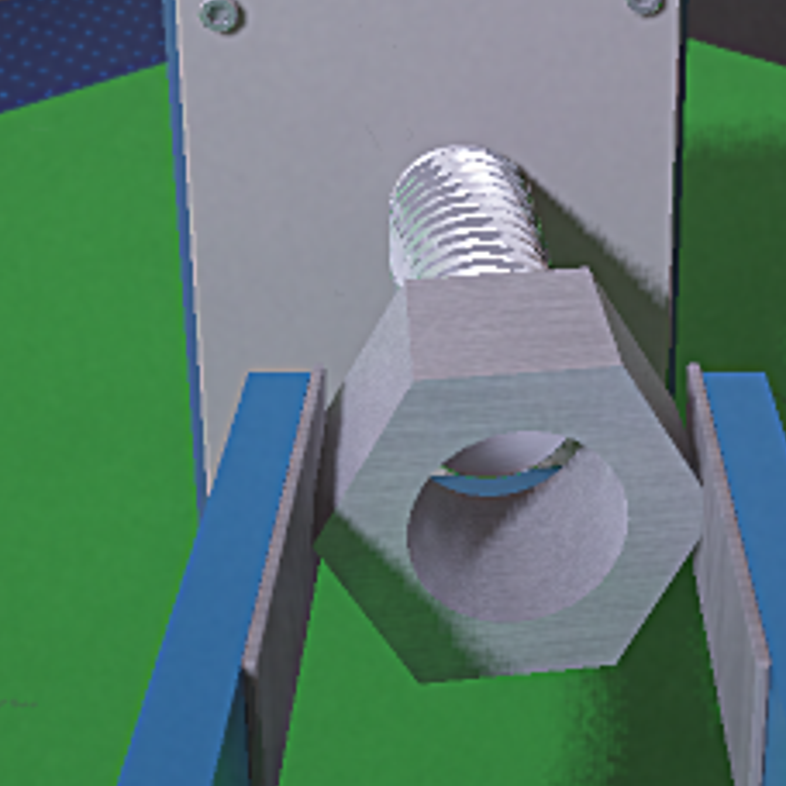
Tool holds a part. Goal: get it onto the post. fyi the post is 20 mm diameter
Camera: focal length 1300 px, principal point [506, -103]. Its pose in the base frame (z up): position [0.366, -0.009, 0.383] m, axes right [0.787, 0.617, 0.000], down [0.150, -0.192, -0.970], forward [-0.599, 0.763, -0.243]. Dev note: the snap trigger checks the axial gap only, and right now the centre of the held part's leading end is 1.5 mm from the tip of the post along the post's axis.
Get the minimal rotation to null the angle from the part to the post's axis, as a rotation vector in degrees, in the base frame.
[0, 0, 0]
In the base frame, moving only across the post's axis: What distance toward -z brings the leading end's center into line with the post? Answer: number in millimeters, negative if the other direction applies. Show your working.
Move to the right ≈ 0.0 mm, along [0.70, 0.70, 0.15]
Move away from the viewer ≈ 0.0 mm, along [0.11, 0.11, -0.99]
z: 0.0 × 0.15 + 0.0 × -0.99 = 0.0 mm
=> 0.0
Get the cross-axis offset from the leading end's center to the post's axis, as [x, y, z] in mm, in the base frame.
[0.0, 0.0, 0.0]
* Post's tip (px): [495, 402]
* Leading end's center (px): [497, 411]
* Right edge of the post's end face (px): [579, 384]
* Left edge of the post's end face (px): [409, 420]
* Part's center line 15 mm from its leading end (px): [515, 513]
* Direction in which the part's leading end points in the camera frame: [-0.12, -0.24, 0.96]
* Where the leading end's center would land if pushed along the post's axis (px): [495, 402]
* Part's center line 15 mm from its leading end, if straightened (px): [515, 513]
